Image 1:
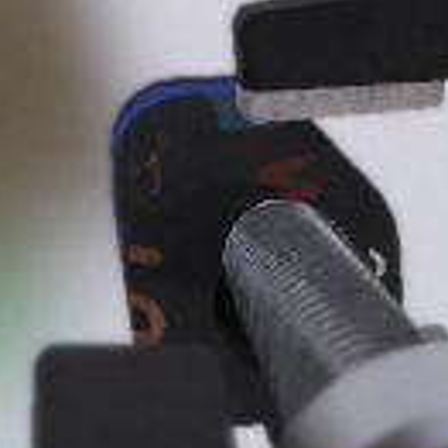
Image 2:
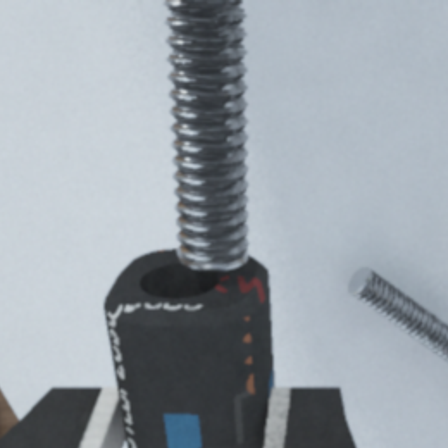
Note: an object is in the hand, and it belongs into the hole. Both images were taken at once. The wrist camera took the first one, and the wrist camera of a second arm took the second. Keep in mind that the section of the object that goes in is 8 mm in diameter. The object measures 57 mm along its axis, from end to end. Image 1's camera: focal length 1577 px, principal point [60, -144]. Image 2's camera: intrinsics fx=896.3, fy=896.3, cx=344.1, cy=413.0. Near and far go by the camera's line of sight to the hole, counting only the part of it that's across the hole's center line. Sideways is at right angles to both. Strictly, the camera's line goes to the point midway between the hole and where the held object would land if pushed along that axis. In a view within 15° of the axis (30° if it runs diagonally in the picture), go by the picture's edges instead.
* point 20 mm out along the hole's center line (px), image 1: [334, 416]
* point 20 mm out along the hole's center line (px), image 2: [159, 97]
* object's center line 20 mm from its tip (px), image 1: [330, 338]
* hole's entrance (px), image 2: [180, 280]
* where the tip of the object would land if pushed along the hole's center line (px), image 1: [277, 247]
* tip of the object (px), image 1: [283, 258]
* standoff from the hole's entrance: 2.7 mm
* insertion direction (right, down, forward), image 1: [0.00, 0.00, 1.00]
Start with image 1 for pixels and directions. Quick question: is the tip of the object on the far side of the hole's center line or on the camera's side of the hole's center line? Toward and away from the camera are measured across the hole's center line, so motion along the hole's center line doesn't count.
camera's side
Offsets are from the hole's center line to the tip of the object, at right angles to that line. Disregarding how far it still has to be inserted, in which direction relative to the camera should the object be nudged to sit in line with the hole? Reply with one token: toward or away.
away
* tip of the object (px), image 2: [213, 258]
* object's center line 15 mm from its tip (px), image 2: [209, 120]
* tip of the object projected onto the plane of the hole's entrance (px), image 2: [215, 280]
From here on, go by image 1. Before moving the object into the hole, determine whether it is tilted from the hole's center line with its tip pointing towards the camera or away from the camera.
away
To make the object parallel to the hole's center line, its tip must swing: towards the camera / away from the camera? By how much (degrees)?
3° towards
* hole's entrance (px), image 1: [281, 307]
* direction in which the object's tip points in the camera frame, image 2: [-0.05, 0.83, 0.55]
